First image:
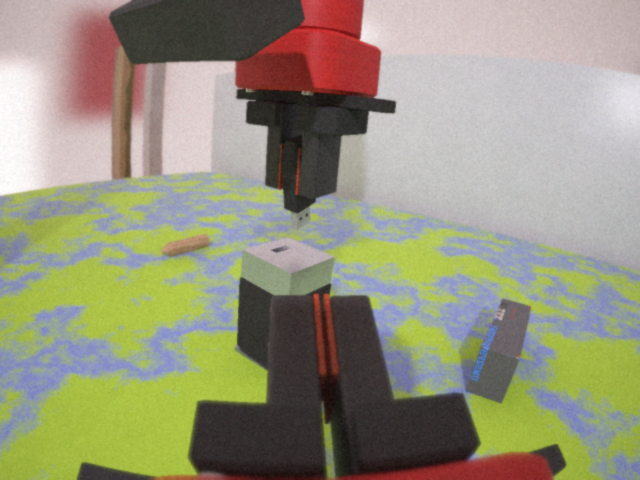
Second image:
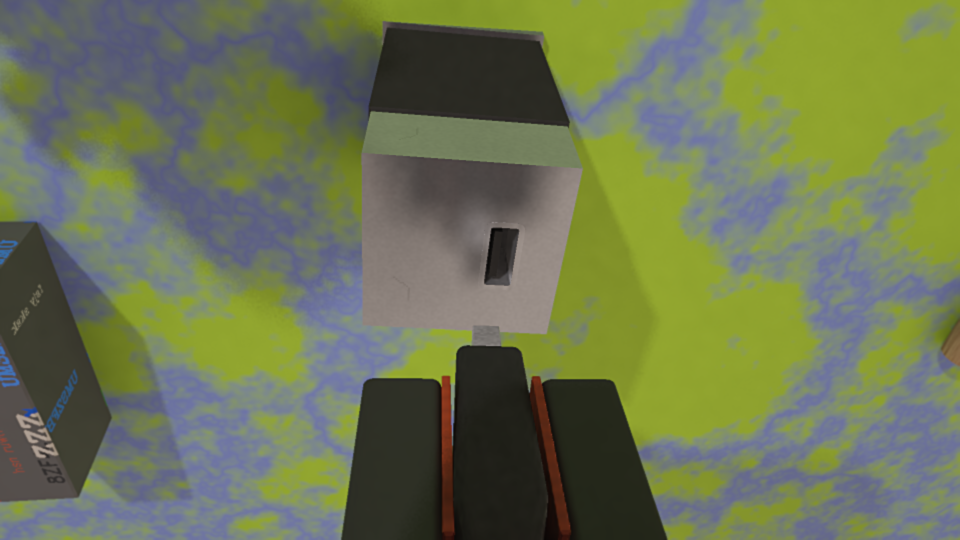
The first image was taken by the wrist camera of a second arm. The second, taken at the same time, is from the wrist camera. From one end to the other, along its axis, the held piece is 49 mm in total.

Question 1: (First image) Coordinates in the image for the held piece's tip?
(300, 224)
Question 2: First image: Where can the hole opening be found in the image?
(280, 249)
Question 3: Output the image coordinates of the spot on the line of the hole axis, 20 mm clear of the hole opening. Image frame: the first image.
(284, 214)
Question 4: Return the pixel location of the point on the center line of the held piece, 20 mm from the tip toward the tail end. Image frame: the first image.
(299, 192)
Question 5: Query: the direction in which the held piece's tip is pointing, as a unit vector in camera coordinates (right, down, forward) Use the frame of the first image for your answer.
[0.01, 0.84, 0.54]
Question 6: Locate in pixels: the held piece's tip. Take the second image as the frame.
(484, 356)
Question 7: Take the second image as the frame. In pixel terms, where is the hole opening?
(501, 257)
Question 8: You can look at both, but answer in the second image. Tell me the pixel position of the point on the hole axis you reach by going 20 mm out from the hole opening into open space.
(510, 334)
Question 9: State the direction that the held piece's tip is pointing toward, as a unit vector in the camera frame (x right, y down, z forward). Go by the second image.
[-0.02, -0.36, 0.93]
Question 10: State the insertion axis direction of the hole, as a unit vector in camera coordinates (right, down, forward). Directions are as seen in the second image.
[-0.04, -0.60, 0.80]
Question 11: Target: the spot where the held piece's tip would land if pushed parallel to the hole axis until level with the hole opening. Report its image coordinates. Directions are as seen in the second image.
(480, 307)
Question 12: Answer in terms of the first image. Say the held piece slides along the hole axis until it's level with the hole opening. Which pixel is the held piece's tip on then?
(298, 246)
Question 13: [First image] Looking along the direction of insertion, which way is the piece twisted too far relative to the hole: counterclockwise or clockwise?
counterclockwise
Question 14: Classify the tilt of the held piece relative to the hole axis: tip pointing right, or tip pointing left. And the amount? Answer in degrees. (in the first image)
8° right
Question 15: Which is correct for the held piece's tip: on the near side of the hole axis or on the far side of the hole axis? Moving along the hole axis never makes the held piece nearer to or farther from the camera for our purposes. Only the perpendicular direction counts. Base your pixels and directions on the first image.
Far side
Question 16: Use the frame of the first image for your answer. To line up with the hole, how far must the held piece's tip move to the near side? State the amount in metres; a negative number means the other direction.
0.007
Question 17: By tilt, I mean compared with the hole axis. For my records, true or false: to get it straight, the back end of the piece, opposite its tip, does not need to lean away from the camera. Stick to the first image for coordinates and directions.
False
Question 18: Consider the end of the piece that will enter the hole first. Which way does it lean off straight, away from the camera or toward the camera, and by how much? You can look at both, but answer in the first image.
Away from the camera, 14°
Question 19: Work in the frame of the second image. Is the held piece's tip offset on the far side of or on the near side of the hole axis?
Far side
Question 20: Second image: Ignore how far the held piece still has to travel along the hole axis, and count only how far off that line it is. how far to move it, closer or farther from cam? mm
closer, 11 mm
